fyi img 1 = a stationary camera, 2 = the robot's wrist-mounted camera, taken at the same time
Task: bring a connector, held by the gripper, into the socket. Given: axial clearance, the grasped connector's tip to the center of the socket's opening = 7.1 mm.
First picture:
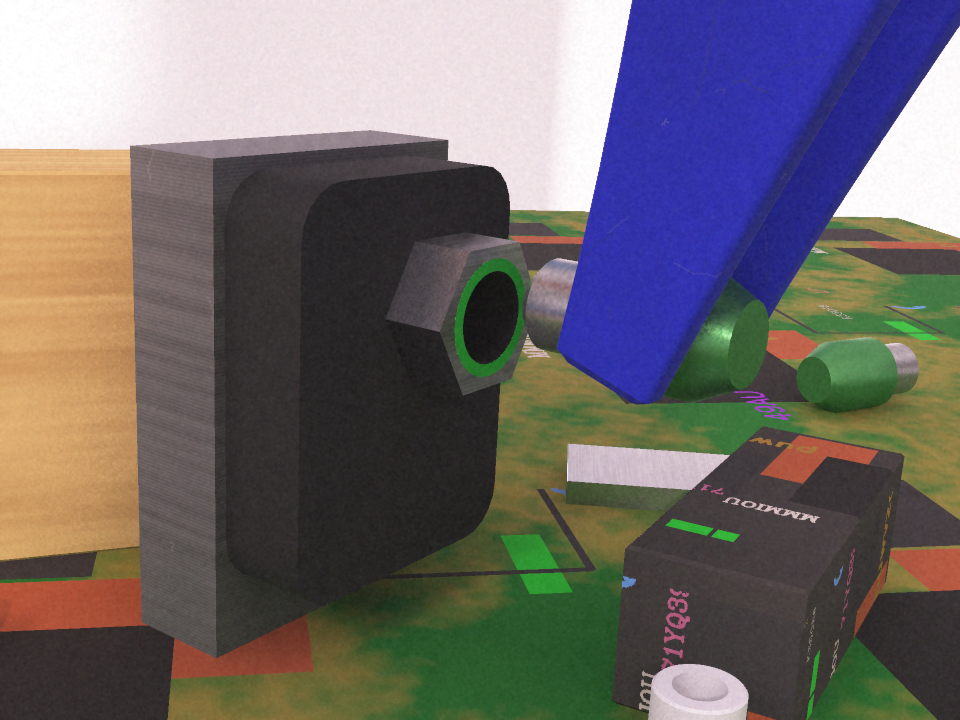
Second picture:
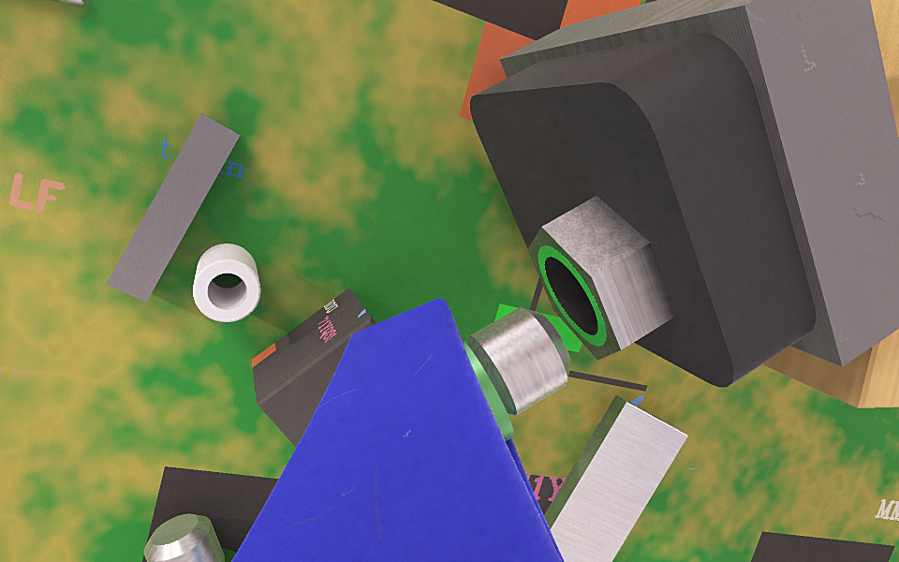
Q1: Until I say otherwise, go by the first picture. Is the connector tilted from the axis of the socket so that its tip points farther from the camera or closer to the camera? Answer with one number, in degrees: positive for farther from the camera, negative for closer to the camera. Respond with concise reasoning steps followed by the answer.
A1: If it were straight, the connector would be seen about 58° from end-on
It's seen about 57° from end-on
Its rear end leans 58 - 57 = 1° closer to the camera, so its tip points farther from the camera
=> 1

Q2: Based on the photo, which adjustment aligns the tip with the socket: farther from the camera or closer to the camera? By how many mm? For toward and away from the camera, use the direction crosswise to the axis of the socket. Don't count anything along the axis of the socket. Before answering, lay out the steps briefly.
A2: The first picture: tip at (541, 302), socket at (491, 317)
The second picture: tip at (552, 339), socket at (570, 296)
Let g be the gap along the axis, d the offset away from the first picture's camera, and s the offset downward in the first picture
s ≈ -4.1 mm
In the first picture it looks 7.2 mm out along the axis: 0.83 g + 0.56 d + 0.01 s = 7.2
In the second picture it looks 4.6 mm across the axis (down is positive): 0.74 d - 0.67 s = 4.6
Solving: g = 7.0 mm, d = 2.5 mm
=> Closer, 2.5 mm

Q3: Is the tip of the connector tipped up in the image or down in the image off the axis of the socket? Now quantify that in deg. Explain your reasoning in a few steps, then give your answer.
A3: Tip at (541, 302)
30 mm back along its center line: (709, 336)
If it were straight, that would be at (710, 337)
The difference has a component of 0.0 px up in the image
At about 6.82 px/mm, that's 0.0 / 6.82 = 0.0 mm
Its rear end leans asin(0.0 / 30) = 0° that way
=> 0°
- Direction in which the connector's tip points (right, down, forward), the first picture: [-0.79, -0.20, 0.58]
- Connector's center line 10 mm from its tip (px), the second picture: (501, 369)
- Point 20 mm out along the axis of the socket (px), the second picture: (470, 355)
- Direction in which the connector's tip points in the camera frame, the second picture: [0.86, -0.48, 0.18]
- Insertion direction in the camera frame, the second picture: [0.86, -0.49, 0.17]
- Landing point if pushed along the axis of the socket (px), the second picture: (587, 318)
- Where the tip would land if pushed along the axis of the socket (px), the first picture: (505, 294)
